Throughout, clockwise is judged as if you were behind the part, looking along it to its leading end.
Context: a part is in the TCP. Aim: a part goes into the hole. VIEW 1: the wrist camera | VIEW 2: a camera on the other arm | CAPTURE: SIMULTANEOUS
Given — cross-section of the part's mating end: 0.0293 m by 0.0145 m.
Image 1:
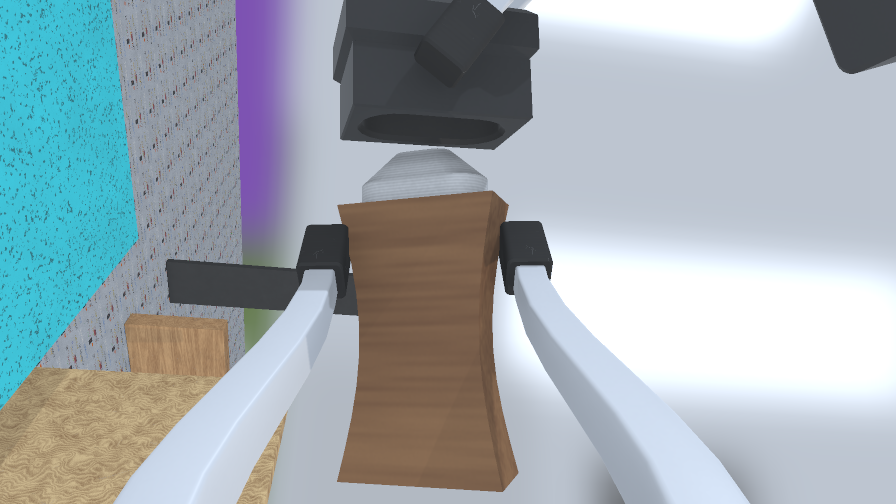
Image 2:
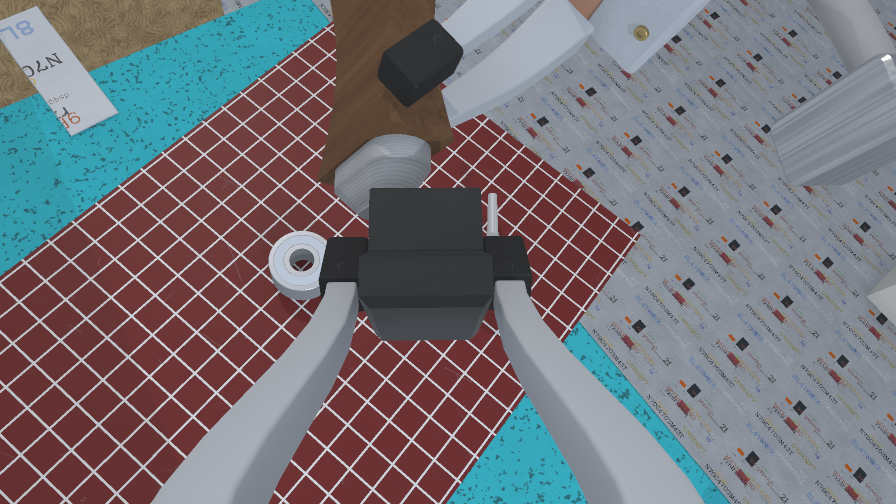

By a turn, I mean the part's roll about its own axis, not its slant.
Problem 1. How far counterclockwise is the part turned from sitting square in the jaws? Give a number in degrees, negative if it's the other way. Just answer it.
+19.4
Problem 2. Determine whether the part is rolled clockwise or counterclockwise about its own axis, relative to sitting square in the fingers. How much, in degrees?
counterclockwise, 19.4 degrees
